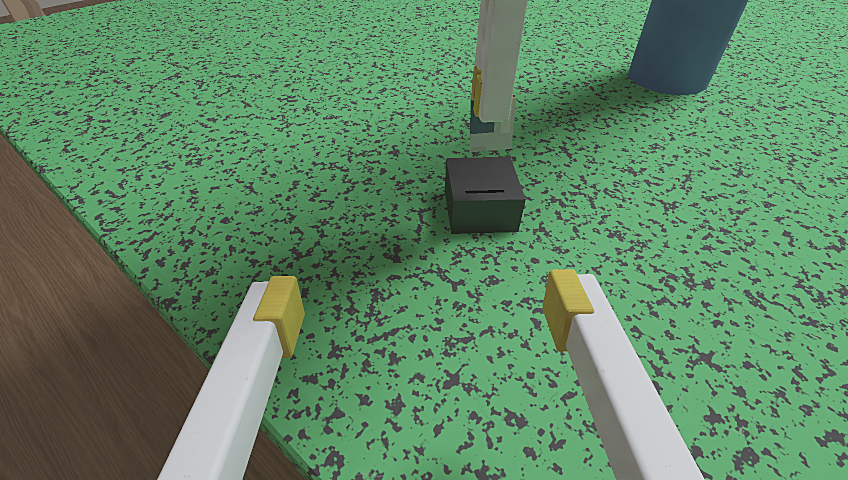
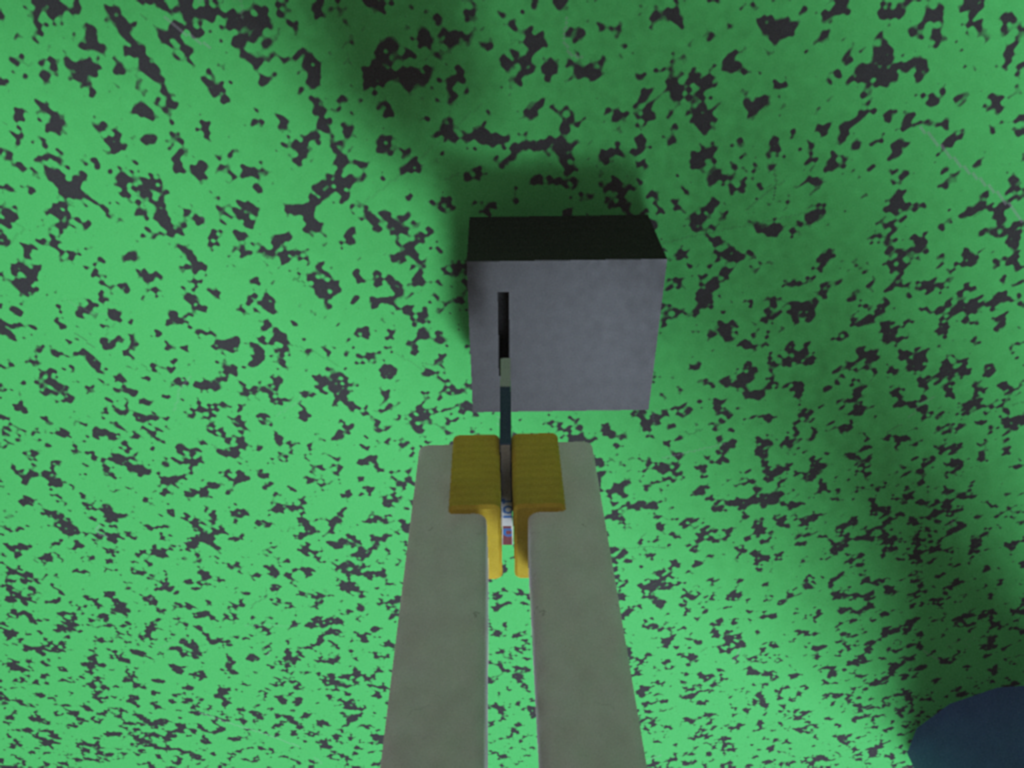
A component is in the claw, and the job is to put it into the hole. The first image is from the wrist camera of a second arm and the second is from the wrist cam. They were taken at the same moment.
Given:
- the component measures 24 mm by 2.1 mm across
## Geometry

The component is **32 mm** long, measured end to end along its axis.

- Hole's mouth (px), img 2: (503, 335)
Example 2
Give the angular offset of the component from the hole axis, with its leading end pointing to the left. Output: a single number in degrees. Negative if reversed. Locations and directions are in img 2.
-1
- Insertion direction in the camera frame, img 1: [-0.01, 0.72, 0.70]
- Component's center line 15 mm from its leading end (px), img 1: (491, 126)
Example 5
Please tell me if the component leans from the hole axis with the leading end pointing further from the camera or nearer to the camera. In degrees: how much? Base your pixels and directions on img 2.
Further, 4°
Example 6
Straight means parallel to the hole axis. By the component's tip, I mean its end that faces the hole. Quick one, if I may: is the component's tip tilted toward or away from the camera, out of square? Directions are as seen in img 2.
Away
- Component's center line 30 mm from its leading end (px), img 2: (506, 490)
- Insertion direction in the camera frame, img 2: [-0.01, -0.57, 0.82]
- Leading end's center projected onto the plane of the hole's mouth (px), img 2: (504, 335)
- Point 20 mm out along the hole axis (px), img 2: (504, 379)
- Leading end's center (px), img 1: (490, 149)
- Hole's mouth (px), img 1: (484, 191)
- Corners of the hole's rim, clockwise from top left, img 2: (497, 292), (509, 291), (509, 375), (498, 375)
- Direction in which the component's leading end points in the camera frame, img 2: [0.00, -0.51, 0.86]
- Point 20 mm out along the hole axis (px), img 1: (488, 164)
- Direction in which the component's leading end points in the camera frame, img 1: [0.06, 0.70, 0.71]
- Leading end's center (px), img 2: (506, 405)
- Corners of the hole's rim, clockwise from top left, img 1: (465, 190), (503, 189), (504, 192), (465, 193)
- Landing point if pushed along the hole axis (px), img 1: (484, 191)
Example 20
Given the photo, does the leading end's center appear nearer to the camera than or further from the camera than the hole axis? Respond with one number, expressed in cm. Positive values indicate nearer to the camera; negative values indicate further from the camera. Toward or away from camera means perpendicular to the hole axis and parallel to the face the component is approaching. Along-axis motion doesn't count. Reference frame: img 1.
0.0
